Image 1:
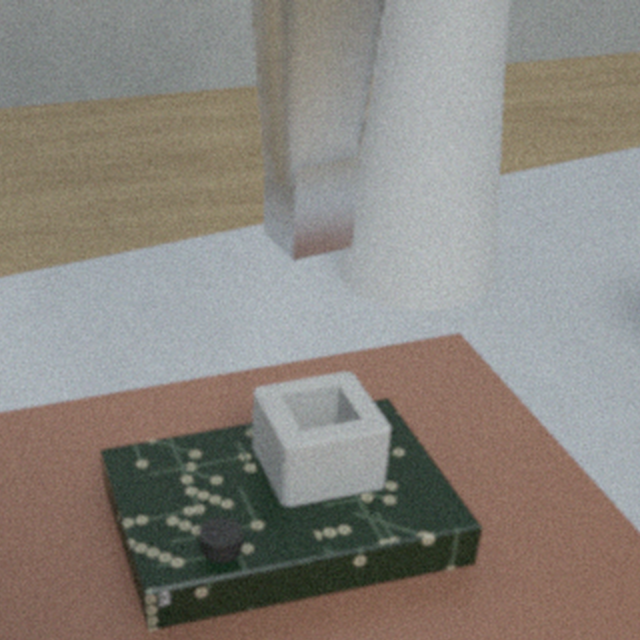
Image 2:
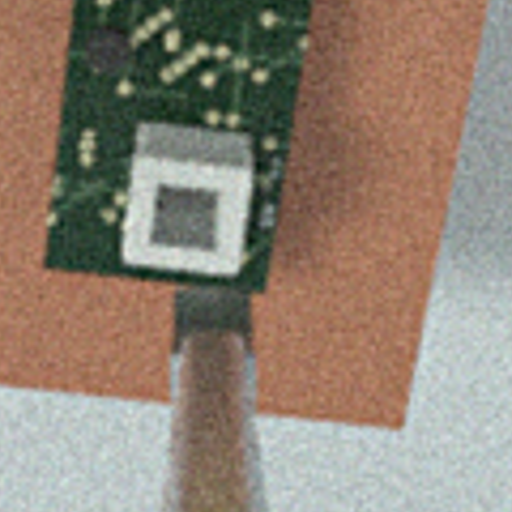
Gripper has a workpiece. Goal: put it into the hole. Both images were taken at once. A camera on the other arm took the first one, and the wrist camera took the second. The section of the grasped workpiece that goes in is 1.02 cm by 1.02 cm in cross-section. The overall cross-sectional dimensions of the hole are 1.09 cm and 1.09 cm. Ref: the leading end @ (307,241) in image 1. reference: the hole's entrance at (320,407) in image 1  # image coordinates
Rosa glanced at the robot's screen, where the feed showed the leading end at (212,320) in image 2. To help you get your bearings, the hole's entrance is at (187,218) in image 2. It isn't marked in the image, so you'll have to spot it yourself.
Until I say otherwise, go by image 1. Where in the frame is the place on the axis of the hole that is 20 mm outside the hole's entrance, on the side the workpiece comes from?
(326,305)
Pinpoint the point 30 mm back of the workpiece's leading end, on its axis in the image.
(316,43)
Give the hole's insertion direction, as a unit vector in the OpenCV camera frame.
[0.06, 0.78, 0.62]
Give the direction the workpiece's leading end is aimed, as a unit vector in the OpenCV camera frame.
[0.06, 0.78, 0.62]
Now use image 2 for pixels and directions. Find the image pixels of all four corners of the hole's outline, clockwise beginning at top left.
(157,183), (225,191), (216,252), (148,244)
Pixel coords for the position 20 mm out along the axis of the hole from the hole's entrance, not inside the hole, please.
(184,290)
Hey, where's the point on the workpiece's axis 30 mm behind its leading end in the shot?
(214,484)
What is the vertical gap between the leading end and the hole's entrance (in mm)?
30 mm
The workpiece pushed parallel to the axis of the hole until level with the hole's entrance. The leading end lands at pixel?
(211,207)
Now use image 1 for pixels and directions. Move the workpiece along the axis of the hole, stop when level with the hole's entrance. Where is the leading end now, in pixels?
(300,397)
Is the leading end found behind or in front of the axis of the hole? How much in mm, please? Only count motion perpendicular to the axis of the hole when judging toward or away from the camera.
Behind, 3 mm
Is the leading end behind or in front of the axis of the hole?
Behind
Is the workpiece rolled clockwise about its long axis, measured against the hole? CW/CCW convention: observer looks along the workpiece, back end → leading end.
No
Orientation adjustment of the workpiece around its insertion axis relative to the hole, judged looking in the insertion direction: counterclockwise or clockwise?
clockwise
